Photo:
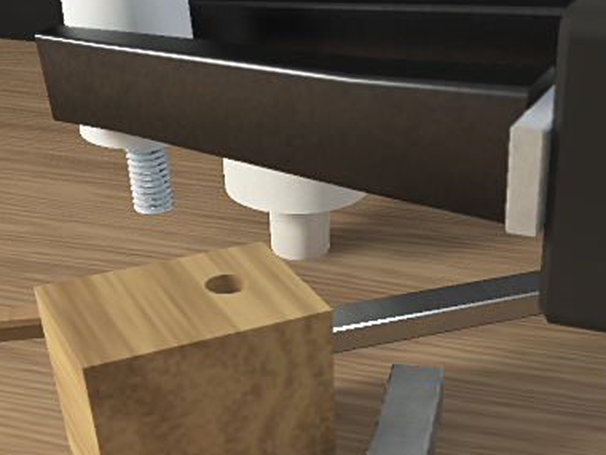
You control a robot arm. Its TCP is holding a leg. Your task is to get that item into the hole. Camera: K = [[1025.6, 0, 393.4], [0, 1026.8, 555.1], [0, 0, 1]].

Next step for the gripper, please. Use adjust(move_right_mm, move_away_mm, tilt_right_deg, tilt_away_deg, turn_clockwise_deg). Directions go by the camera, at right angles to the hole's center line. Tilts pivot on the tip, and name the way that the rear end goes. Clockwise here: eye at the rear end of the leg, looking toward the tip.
adjust(15.4, -22.7, 0, 0, 0)
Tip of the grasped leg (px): [154, 207]
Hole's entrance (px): [226, 284]
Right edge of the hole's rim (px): [248, 282]
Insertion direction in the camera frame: [-0.02, 0.76, 0.65]
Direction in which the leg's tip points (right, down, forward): [-0.02, 0.76, 0.65]
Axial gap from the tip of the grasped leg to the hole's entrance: 11.0 mm
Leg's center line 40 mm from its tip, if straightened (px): [130, 34]
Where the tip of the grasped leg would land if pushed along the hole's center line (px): [159, 249]
